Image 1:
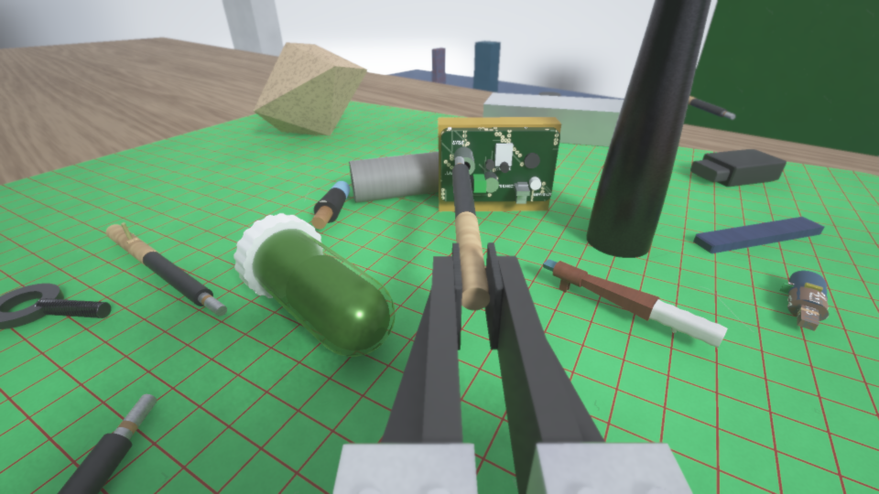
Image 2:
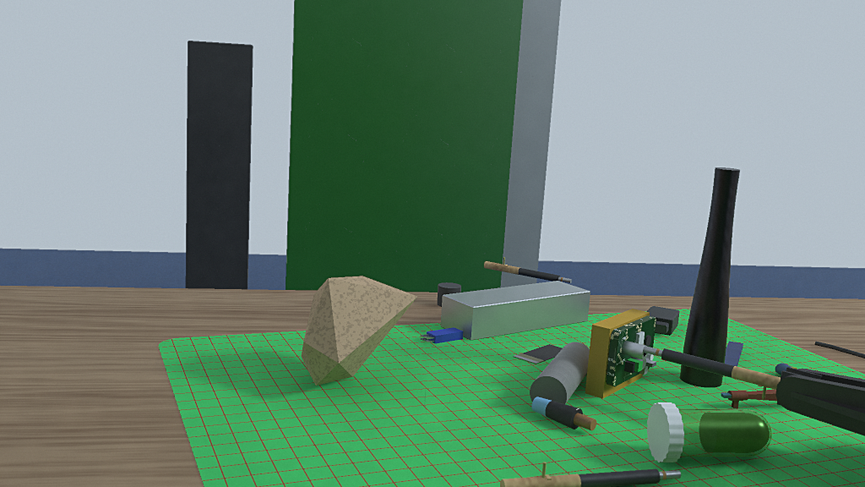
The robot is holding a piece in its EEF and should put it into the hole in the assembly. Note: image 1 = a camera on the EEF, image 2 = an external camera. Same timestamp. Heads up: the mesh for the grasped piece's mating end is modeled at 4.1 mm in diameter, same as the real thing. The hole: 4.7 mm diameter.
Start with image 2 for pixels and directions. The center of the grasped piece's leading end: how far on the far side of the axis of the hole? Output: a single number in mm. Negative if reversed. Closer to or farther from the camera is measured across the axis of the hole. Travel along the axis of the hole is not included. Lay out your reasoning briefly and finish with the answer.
Image 2: leading end at [644, 349], hole at [645, 352]
Image 1: leading end at [459, 160], hole at [464, 166]
Let g be the gap along the axis, d the offset away from image 2's camera, and s the offset downward in image 2
s ≈ -2.1 mm
In image 2 it looks -1.0 mm out along the axis: 0.93 g + 0.37 d = -1.0
In image 1 it looks -2.1 mm across the axis (right is positive): 0.89 d - 0.46 s = -2.1
Solving: g = 0.3 mm, d = -3.4 mm
=> -3.4
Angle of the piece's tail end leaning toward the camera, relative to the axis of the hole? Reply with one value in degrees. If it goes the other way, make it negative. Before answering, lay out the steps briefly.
Leading end at [644, 349]
50 mm back along its center line: [724, 369]
If it were straight, that would be at [724, 369]
The difference has a component of 0.0 px toward the camera
At about 0.54 px/mm, that's 0.0 / 0.54 = 0.0 mm
Its tail end leans asin(0.0 / 50) = 0° that way
=> 0
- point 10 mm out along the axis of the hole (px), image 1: [466, 175]
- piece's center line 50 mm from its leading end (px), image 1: [465, 213]
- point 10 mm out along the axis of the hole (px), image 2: [660, 356]
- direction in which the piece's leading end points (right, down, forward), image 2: [-0.79, -0.17, 0.60]
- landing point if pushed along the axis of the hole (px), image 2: [643, 349]
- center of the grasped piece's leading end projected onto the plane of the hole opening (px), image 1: [459, 160]
